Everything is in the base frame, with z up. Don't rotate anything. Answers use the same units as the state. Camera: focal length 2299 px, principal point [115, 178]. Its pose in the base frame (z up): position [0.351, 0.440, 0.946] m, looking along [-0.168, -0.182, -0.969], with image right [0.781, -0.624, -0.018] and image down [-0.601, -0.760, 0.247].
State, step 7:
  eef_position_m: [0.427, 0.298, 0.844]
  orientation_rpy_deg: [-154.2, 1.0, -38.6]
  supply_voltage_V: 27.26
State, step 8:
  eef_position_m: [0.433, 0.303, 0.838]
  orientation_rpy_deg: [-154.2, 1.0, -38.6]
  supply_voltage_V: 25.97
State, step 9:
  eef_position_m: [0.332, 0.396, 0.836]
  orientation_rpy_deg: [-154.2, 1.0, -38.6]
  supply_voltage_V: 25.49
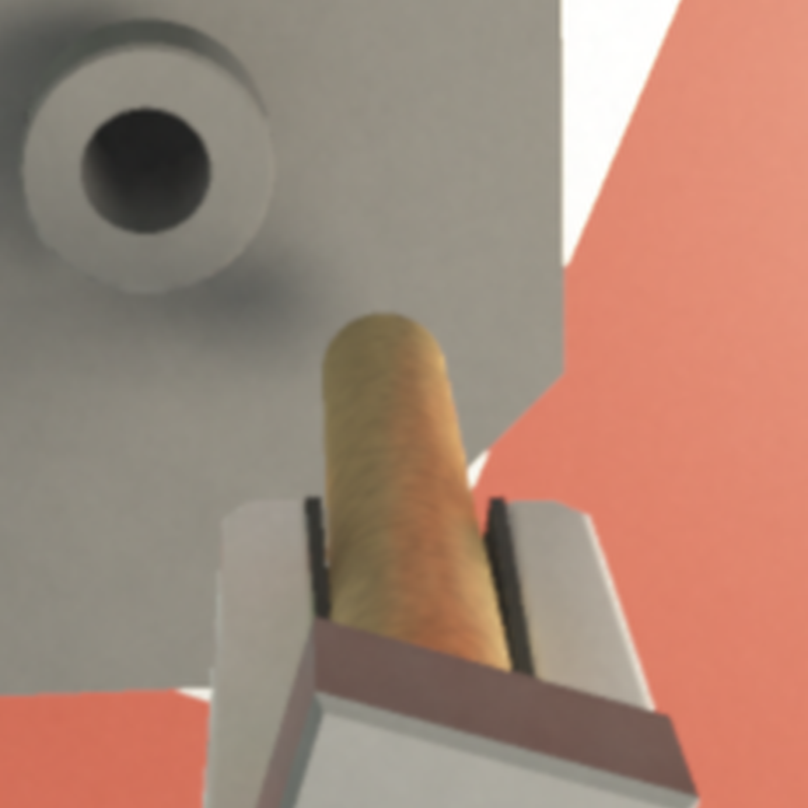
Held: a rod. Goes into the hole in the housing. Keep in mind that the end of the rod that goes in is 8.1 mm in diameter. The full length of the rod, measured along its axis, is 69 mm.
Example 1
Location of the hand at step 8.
[0.433, 0.303, 0.838]

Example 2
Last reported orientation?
[-154.2, 1.0, -38.6]
